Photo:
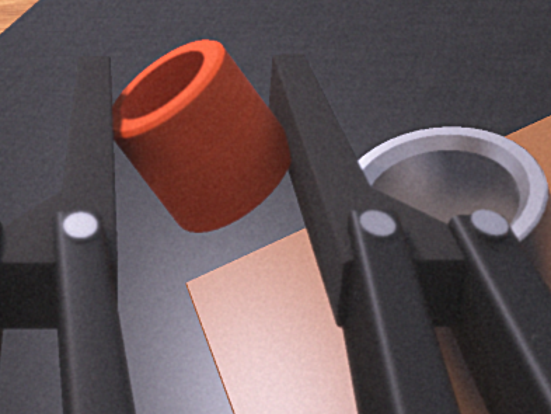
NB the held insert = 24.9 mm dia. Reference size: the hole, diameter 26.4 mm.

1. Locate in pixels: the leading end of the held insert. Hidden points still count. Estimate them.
(232, 178)
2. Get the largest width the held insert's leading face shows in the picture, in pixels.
141 px
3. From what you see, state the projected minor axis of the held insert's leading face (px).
69 px
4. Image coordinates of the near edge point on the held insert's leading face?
(238, 219)
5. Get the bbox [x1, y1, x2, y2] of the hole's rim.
[360, 141, 516, 245]
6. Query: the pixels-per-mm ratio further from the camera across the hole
4.1
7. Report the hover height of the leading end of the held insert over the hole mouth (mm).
15.2 mm
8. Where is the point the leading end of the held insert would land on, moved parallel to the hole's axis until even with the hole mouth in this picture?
(261, 246)
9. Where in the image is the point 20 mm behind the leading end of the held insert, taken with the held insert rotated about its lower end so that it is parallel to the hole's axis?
(193, 84)
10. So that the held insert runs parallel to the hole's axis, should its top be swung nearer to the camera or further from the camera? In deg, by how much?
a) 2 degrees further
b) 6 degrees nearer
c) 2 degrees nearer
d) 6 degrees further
b
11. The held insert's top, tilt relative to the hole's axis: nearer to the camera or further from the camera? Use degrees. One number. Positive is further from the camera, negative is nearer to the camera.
6
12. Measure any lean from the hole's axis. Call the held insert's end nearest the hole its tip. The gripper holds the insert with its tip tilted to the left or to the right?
The tip is tilted to the right.
